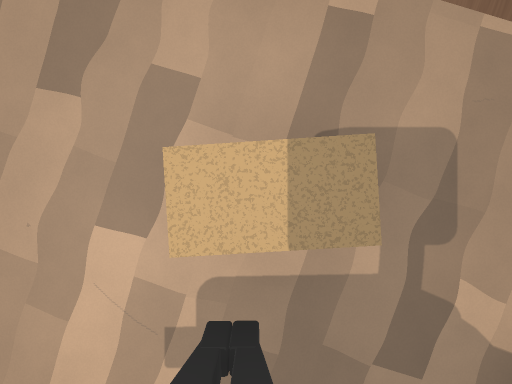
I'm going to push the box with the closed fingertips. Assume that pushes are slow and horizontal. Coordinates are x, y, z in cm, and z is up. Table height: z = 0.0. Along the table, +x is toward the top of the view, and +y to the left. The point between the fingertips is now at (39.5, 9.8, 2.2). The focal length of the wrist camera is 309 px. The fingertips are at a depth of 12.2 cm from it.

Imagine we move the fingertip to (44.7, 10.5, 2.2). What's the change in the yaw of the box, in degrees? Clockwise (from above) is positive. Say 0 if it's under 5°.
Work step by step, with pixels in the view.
The push goes from (233, 333) to (216, 201).
In the view, it goes mostly up.
The center of mass is at (269, 194).
The push's line passes left of the center of mass.
Pushing up, left of the center of mass, turns it clockwise.
Answer: 29
